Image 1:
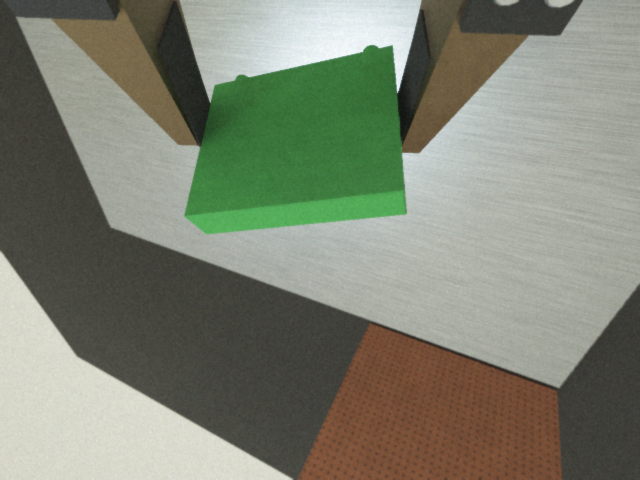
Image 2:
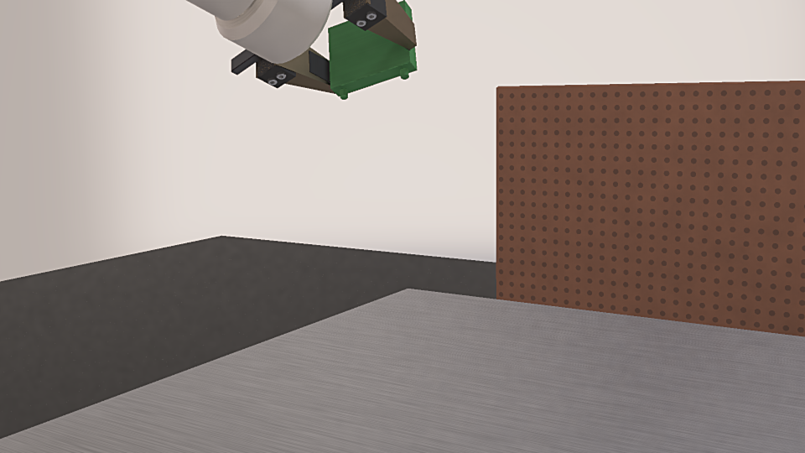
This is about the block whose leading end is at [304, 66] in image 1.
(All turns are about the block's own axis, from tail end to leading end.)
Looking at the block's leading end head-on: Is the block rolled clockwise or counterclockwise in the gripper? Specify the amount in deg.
clockwise, 16.7°

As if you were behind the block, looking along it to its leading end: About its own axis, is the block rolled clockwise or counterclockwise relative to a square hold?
counterclockwise

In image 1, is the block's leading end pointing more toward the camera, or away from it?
away
